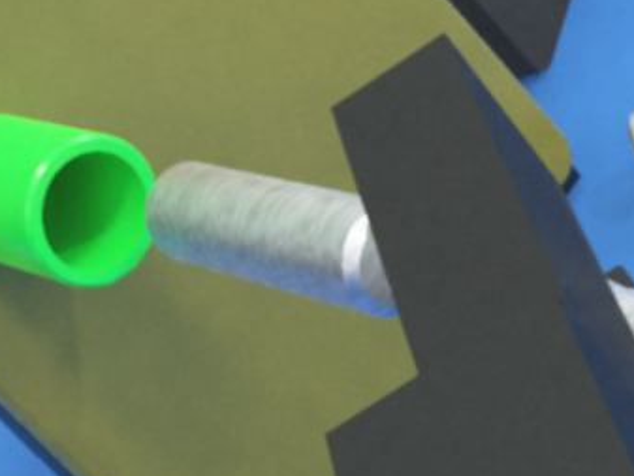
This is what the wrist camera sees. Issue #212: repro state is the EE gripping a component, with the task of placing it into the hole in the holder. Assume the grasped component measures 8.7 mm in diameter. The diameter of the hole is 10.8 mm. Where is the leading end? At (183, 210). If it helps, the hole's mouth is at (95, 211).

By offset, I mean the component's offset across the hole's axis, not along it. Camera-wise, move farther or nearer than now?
Nearer
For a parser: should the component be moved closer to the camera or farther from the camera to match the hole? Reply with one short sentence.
It should be moved closer to the camera.
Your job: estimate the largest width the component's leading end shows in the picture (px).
80 px
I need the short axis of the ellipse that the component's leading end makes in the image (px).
68 px
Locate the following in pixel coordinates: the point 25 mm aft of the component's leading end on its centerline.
(346, 249)
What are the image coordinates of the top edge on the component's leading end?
(192, 171)
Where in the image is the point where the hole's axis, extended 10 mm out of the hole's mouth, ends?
(151, 226)
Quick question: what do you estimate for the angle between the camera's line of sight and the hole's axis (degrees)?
29°
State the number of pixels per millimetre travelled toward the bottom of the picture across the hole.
11.4
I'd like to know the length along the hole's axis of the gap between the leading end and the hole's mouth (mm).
6.9 mm
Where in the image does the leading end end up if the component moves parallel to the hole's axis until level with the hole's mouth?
(144, 200)
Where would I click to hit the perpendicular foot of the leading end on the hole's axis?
(133, 221)
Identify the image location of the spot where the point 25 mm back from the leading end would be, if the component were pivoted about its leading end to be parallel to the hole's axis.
(346, 249)
